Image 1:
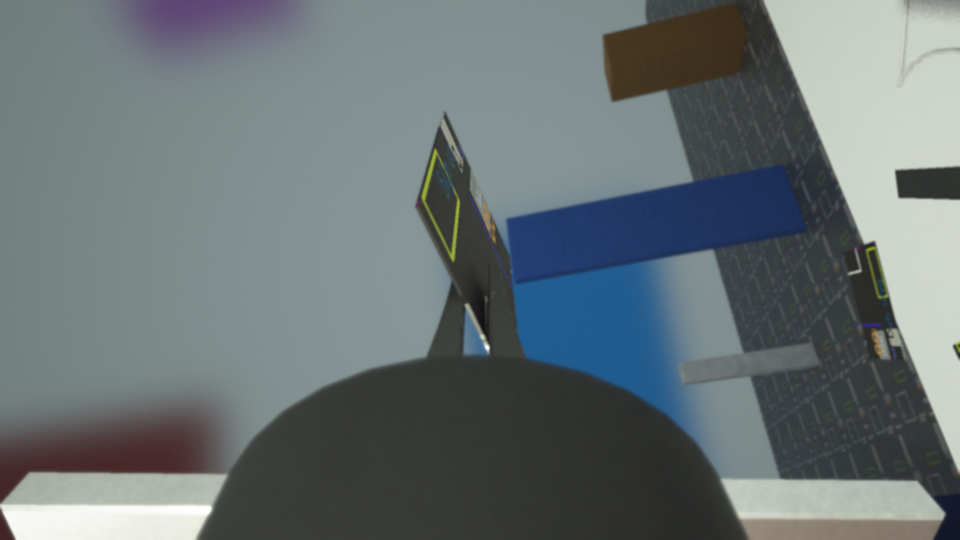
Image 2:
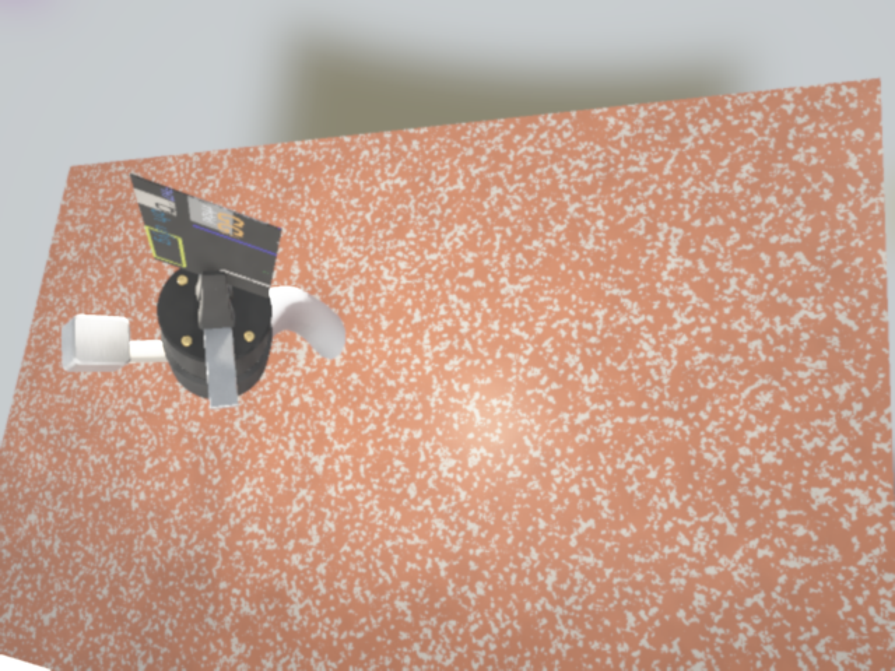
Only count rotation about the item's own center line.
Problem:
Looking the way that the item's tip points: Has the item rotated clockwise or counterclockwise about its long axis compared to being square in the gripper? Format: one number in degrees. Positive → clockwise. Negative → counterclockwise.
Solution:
-24
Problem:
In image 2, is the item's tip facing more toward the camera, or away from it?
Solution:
toward
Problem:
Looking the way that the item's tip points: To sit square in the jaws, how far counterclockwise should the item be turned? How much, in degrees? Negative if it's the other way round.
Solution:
-24
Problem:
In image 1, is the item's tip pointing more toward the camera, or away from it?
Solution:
away
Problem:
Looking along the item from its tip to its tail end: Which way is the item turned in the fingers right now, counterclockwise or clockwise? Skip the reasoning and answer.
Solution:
clockwise
